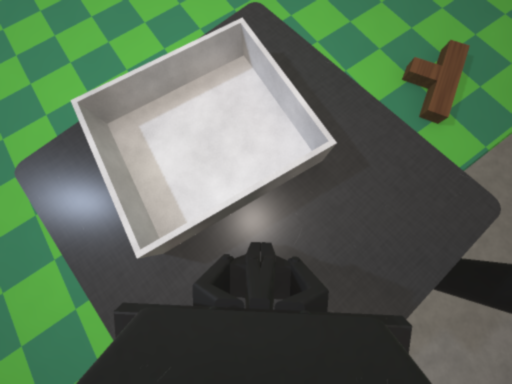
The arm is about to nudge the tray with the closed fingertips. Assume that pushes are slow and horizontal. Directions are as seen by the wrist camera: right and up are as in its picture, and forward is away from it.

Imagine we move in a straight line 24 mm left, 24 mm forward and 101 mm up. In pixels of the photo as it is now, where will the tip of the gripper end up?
[232, 130]

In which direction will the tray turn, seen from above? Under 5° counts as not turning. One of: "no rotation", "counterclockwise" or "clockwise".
counterclockwise
